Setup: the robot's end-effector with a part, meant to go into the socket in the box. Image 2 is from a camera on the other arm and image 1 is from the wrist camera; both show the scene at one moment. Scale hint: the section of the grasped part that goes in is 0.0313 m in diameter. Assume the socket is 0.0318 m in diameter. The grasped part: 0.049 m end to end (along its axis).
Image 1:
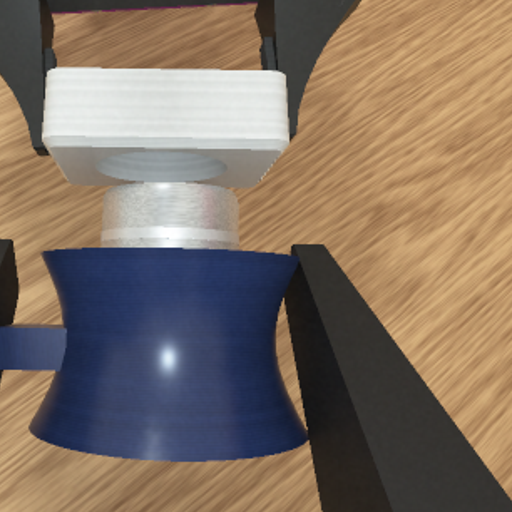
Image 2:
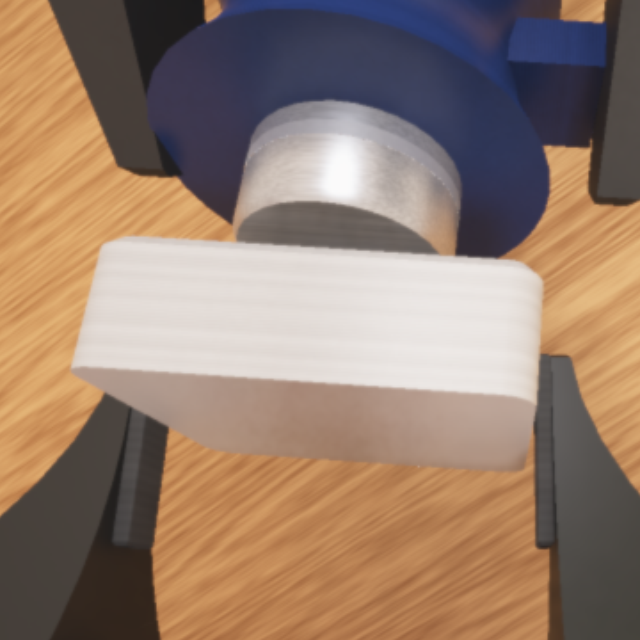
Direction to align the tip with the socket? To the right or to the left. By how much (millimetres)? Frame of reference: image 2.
right, 3 mm
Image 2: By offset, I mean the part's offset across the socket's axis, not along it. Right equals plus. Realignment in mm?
3 mm
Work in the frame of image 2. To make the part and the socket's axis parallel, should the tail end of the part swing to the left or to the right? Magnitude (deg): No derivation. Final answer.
left, 1°
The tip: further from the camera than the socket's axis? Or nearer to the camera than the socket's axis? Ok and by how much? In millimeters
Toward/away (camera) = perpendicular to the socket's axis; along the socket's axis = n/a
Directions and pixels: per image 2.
nearer, 2 mm
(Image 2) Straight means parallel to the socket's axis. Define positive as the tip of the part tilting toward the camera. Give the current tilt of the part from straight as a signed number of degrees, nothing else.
2
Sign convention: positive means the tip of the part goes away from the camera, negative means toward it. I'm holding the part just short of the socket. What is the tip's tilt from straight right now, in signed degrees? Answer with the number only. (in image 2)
-2
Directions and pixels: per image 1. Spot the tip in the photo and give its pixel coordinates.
(170,193)
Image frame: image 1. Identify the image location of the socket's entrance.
(161,168)
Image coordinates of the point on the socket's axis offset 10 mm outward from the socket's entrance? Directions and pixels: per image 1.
(160,210)
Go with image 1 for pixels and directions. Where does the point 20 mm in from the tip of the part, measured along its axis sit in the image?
(169,282)
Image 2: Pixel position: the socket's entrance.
(357,314)
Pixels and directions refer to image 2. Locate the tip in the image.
(344,264)
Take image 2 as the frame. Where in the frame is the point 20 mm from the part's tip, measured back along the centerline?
(363,149)
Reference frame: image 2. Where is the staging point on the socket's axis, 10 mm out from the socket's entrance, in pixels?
(365,253)
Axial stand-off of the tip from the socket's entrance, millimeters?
7 mm
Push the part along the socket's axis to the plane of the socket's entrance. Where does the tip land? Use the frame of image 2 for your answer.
(338,305)
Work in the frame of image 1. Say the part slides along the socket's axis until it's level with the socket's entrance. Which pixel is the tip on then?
(170,166)
